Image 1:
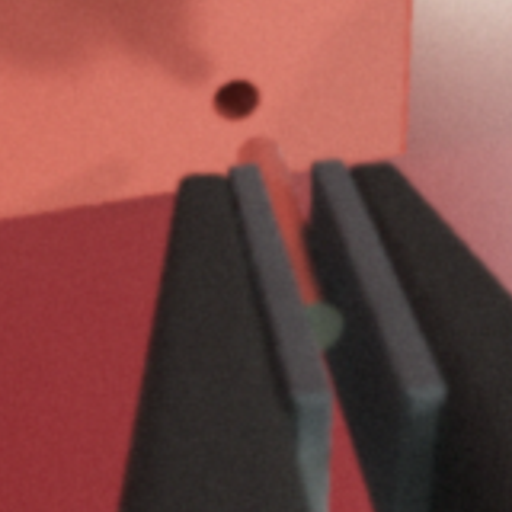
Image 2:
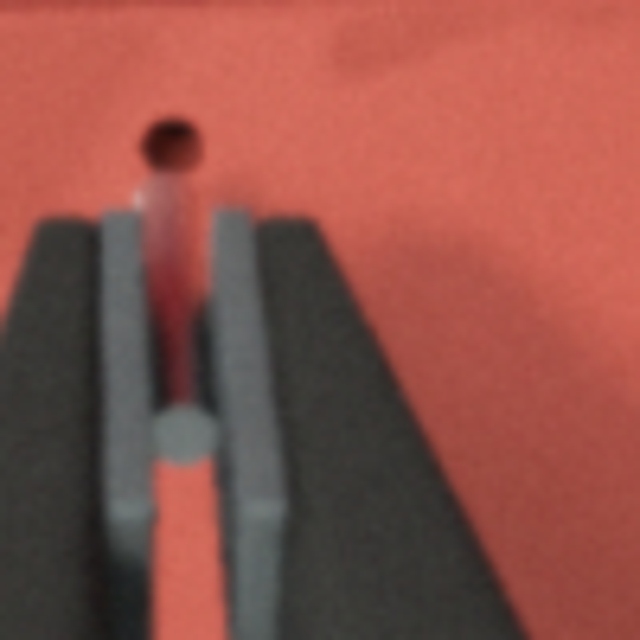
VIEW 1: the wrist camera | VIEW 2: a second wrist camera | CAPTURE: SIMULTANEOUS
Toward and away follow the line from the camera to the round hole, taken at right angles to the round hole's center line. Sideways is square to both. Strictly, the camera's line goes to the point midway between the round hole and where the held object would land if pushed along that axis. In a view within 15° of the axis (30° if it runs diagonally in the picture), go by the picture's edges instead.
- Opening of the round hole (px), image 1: (236, 100)
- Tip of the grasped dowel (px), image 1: (258, 156)
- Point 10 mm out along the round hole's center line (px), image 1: (259, 159)
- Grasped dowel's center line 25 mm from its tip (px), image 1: (307, 307)
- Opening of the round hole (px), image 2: (173, 148)
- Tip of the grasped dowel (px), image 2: (166, 198)
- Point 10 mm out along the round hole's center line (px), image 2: (166, 200)
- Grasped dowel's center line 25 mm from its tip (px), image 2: (181, 411)
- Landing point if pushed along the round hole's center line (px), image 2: (172, 148)
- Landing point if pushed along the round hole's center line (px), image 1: (236, 100)

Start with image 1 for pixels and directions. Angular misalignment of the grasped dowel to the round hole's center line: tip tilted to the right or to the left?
Right

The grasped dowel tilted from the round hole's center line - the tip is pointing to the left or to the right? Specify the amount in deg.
Right, 2°

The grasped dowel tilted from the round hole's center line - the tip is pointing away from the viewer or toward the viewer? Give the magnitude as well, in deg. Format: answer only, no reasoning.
Away, 9°

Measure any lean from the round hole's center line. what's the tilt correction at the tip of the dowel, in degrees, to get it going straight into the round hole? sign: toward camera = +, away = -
+9°
